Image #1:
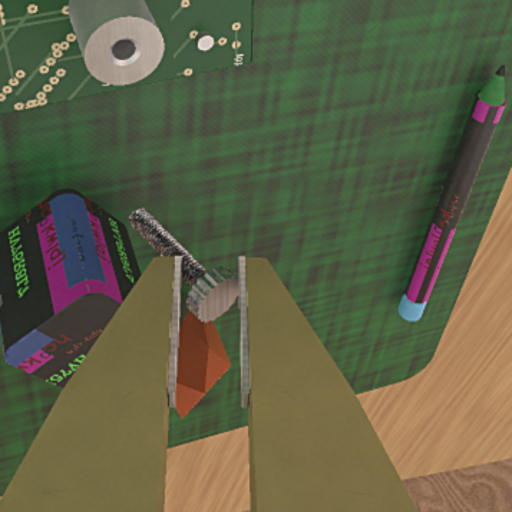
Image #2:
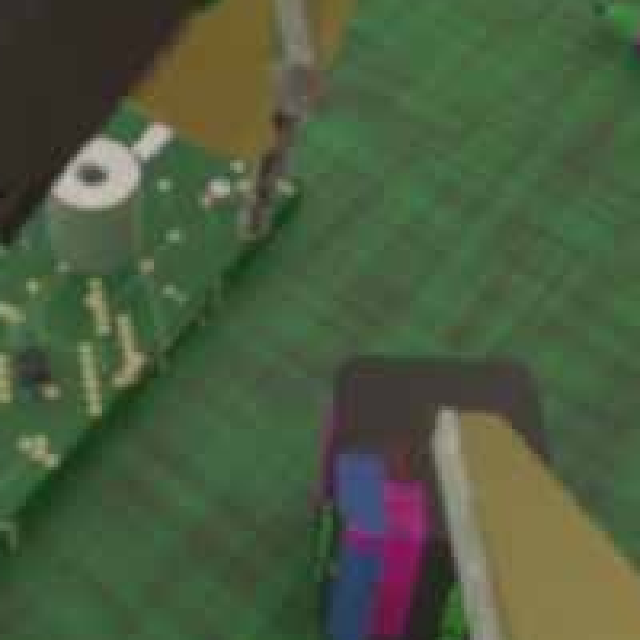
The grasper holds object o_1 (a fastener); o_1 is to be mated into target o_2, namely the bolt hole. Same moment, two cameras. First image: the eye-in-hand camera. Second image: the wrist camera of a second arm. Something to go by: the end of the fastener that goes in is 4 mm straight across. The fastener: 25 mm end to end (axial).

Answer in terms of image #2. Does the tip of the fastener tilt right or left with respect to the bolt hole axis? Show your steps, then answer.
Tip at (251, 228)
20 mm back along its center line: (287, 107)
If it were straight, that would be at (258, 131)
The difference has a component of 30.9 px right
At about 7.54 px/mm, that's 30.9 / 7.54 = 4.1 mm
Its tail end leans asin(4.1 / 20) = 12° that way, so its tip points left
=> left

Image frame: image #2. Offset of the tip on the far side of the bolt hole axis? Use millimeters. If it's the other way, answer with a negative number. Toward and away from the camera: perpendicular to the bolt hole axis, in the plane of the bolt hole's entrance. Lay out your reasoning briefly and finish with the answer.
Image #2: tip at (251, 228), bolt hole at (92, 172)
Image #1: tip at (137, 216), bolt hole at (124, 51)
Let g be the gap along the axis, d the offset away from image #2's camera, and s the offset to the right in image #2
s ≈ 23.4 mm
In image #2 it looks -8.6 mm out along the axis: 0.66 g + 0.75 d - 0.05 s = -8.6
In image #1 it looks 29.5 mm out along the axis: 0.58 g - 0.28 d + 0.76 s = 29.5
Solving: g = 10.8 mm, d = -19.4 mm
=> -19.4

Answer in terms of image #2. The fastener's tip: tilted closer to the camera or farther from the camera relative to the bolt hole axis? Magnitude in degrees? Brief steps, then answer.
Tip at (251, 228)
20 mm back along its center line: (287, 107)
If it were straight, that would be at (258, 131)
The difference has a component of 31.1 px farther from the camera
At about 5.48 px/mm, that's 31.1 / 5.48 = 5.7 mm
Its tail end leans asin(5.7 / 20) = 17° that way, so its tip points closer to the camera
=> 17° closer
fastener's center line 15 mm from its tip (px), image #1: (185, 265)
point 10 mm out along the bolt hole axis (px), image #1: (138, 84)
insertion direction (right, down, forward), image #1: [-0.32, -0.60, 0.73]
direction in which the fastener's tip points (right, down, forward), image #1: [-0.63, -0.50, 0.59]
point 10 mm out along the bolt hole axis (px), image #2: (91, 128)
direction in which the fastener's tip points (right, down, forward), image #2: [-0.21, 0.85, 0.49]
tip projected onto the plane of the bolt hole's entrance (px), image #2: (247, 274)
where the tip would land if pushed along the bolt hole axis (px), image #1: (124, 178)

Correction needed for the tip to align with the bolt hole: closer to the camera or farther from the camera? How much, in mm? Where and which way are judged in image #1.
29.1 mm closer

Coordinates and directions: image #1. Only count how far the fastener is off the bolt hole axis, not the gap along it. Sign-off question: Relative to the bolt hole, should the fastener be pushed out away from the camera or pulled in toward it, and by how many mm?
In toward the camera, 29.1 mm
